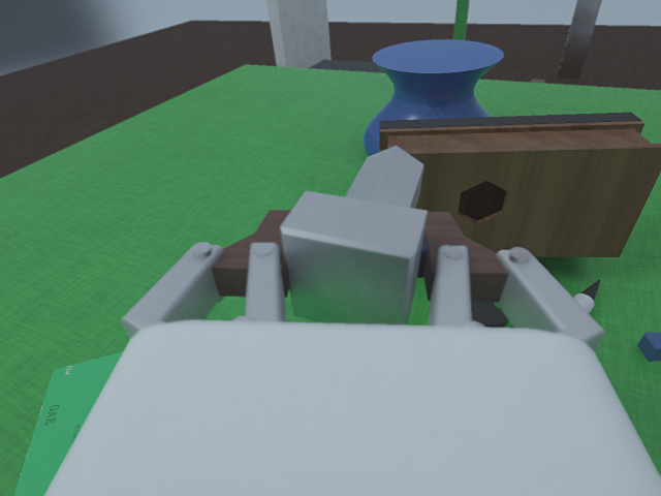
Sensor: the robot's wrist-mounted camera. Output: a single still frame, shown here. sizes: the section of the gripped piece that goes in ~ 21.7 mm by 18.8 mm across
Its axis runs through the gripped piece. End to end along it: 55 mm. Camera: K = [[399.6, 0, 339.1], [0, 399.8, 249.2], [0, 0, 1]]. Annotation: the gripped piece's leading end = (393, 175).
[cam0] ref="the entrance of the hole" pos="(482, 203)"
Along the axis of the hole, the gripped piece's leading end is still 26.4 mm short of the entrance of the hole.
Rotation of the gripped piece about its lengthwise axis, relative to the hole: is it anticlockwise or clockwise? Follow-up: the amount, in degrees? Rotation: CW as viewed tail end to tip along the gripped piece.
3 degrees clockwise

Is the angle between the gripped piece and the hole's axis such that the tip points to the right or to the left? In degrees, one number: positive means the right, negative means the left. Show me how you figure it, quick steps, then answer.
Tip at (393, 175)
50 mm back along its center line: (351, 275)
If it were straight, that would be at (398, 277)
The difference has a component of 45.3 px to the left
At about 4.04 px/mm, that's 45.3 / 4.04 = 11.2 mm
Its tail end leans asin(11.2 / 50) = 13° that way, so its tip points to the right
Answer: 13

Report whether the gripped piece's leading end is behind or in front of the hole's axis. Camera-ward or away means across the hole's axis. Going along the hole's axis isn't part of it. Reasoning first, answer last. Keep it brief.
Tip at (393, 175), hole at (482, 203)
Gap along the axis ≈ 26.4 mm
Pushed straight in, it lands at (392, 142)
Its miss has a component of 82.0 px toward the viewer
Scale that way ≈ 2.17 px/mm
Offset = 82.0 / 2.17 = 37.8 mm
Answer: In front
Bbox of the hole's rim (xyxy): [458, 181, 507, 223]
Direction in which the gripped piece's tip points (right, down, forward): [0.31, -0.63, 0.72]
